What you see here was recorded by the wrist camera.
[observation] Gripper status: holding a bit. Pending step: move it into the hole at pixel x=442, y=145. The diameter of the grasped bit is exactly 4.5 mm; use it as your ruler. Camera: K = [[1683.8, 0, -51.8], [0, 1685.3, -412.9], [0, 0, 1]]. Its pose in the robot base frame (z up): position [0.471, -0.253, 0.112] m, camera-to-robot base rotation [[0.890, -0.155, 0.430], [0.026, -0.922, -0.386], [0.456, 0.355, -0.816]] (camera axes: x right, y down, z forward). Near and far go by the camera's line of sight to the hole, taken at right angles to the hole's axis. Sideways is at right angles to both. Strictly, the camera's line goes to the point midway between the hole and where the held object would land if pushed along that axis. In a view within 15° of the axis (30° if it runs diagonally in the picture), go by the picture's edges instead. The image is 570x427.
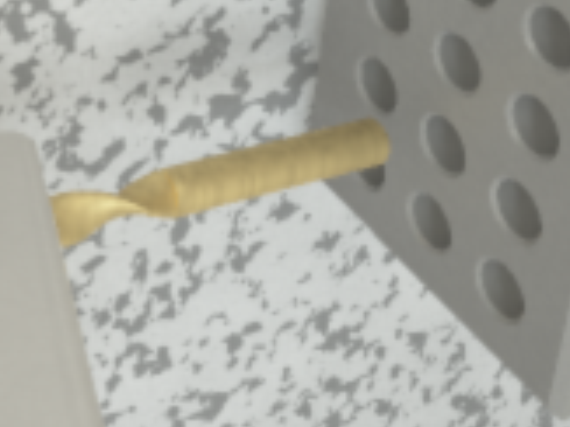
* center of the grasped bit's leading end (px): (377, 140)
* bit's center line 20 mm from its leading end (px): (213, 181)
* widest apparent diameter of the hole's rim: 62 px
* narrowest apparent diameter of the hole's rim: 33 px
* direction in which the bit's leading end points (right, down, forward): [0.88, -0.04, 0.47]

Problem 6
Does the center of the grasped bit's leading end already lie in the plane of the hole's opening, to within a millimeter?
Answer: no
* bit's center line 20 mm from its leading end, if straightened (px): (210, 203)
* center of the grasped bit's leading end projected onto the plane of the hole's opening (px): (403, 130)

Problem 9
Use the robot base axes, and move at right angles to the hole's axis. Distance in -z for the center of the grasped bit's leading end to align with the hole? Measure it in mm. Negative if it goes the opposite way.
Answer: -5.1

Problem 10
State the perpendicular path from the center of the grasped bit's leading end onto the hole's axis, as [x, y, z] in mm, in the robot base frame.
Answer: [0.0, 2.1, 5.1]

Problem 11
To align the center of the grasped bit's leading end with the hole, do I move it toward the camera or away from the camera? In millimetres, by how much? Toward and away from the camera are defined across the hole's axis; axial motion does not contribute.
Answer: 4.9 mm toward

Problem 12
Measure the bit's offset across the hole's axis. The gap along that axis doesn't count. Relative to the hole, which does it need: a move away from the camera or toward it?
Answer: toward

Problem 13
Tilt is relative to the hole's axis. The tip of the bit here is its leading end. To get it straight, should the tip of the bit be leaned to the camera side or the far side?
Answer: Lean it 5° to the camera side.

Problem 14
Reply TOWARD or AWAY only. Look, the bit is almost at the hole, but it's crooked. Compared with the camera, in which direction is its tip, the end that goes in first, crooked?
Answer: AWAY

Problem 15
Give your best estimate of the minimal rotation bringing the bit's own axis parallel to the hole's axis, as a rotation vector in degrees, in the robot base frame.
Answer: [0, 0, 7]

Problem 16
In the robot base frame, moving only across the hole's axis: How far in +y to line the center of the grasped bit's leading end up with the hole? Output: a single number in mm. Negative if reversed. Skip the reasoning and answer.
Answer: 2.1

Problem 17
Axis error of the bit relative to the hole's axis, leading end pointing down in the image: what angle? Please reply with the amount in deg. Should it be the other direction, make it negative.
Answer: 5
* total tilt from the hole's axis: 7°
